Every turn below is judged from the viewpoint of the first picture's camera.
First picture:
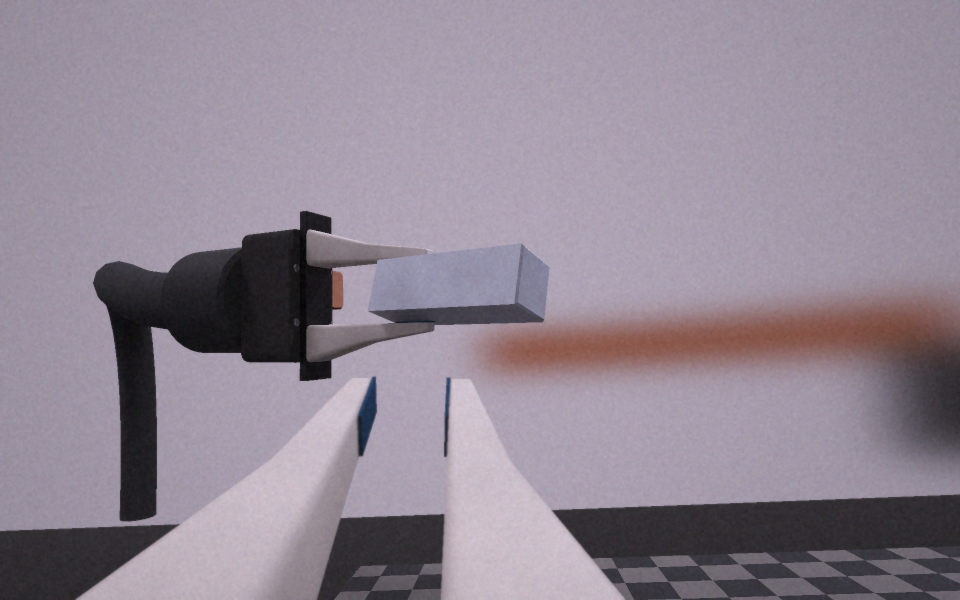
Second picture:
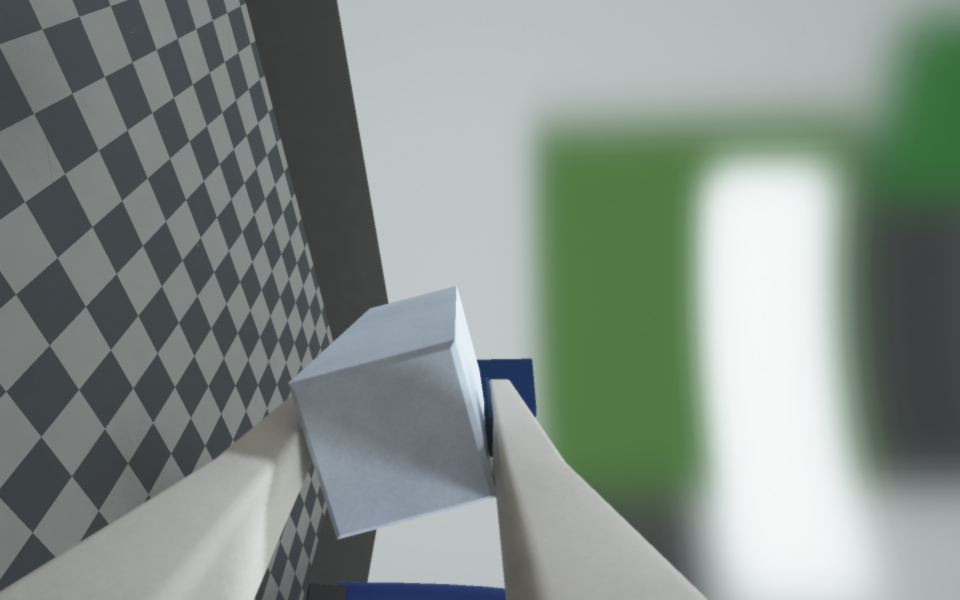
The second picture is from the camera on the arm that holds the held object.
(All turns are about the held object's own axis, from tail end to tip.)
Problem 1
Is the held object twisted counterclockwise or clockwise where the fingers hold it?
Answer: clockwise
